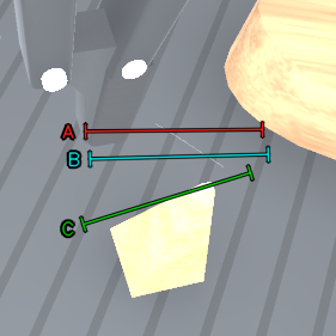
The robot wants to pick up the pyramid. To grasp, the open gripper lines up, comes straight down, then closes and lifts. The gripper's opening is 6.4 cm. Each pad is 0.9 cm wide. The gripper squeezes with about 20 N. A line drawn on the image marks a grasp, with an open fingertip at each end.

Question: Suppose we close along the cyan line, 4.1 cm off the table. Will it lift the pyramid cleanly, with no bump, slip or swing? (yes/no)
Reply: no
